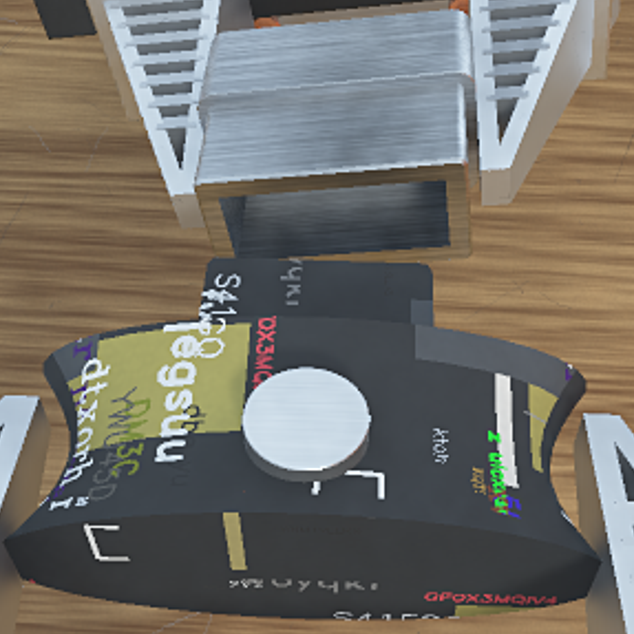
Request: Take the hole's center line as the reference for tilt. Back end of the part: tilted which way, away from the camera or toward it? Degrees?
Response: Away from the camera, 2.1°

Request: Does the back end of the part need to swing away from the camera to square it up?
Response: No

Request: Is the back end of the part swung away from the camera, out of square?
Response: Yes

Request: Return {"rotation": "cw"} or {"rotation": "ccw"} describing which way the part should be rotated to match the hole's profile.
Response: {"rotation": "ccw"}

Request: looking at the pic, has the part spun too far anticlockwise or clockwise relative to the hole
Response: clockwise

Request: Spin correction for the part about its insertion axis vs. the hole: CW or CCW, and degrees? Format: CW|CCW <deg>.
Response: CCW 8.4

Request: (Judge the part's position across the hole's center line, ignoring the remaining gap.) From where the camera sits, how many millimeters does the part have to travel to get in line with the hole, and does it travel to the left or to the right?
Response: 1.3 mm, to the right

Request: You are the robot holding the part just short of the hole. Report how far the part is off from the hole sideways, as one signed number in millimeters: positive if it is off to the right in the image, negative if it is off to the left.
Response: -1.3 mm
